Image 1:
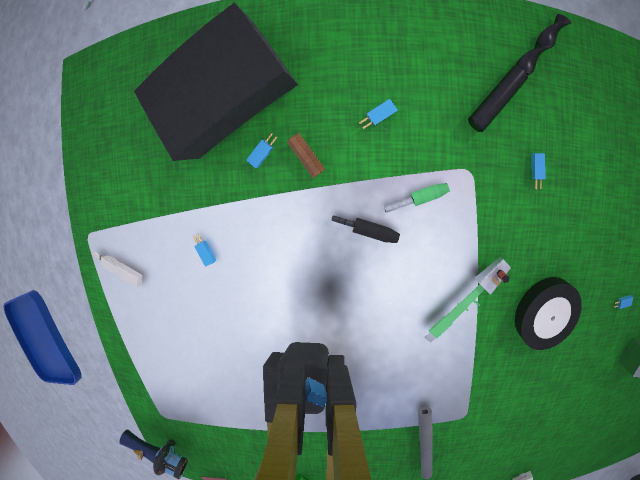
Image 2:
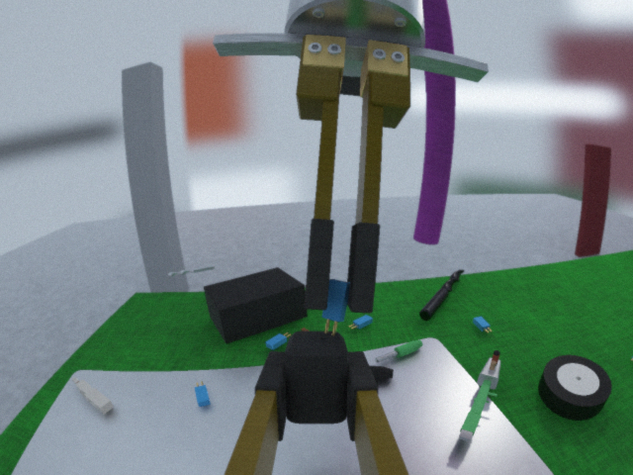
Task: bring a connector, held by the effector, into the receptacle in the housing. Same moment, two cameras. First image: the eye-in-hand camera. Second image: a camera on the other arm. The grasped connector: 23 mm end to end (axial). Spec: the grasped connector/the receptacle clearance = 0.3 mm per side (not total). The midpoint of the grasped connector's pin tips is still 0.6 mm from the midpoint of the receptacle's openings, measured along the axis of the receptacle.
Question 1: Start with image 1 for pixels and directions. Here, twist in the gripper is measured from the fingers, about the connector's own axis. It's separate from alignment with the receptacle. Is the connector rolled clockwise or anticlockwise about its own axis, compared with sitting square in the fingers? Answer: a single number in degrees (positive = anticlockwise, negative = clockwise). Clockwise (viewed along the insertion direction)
-29
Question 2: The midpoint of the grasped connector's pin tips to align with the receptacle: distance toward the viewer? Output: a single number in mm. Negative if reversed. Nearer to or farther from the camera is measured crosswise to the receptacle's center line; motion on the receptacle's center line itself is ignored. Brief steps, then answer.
Image 1: tip at (311, 379), receptacle at (302, 386)
Image 2: tip at (329, 334), receptacle at (318, 338)
Let g be the gap along the axis, d the offset away from image 1's camera, and s the offset to the right in image 1
s ≈ 3.2 mm
In image 1 it looks -4.6 mm out along the axis: 0.41 g + 0.91 d - 0.02 s = -4.6
In image 2 it looks 1.7 mm out along the axis: 0.96 g - 0.26 d - 0.07 s = 1.7
Solving: g = 0.6 mm, d = -5.2 mm
Answer: -5.2
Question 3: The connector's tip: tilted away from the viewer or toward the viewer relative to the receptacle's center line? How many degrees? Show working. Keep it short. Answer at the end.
Tip at (311, 379)
20 mm back along its center line: (316, 397)
If it were straight, that would be at (306, 397)
The difference has a component of 2.5 px toward the viewer
At about 2.15 px/mm, that's 2.5 / 2.15 = 1.2 mm
Its back end leans asin(1.2 / 20) = 3° that way, so its tip points away from the viewer
Answer: 3° away
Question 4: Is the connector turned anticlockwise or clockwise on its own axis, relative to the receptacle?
clockwise
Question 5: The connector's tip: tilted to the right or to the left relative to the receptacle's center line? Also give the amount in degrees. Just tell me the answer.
11° left
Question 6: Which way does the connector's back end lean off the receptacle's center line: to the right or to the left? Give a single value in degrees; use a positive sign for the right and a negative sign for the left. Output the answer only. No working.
11
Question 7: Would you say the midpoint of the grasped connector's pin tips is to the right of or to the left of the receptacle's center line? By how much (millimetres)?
3.2 mm right
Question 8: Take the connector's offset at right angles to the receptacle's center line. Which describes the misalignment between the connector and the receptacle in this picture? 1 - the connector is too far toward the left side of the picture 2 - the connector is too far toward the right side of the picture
2
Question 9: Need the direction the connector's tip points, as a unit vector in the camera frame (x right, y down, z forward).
[-0.12, 0.06, 0.99]
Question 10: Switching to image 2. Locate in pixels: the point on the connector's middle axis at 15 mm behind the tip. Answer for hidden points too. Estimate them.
(336, 299)
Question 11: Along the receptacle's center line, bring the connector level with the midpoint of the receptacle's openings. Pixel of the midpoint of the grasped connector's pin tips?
(329, 335)
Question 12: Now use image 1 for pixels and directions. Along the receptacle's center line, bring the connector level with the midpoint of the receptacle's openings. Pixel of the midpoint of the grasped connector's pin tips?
(311, 379)
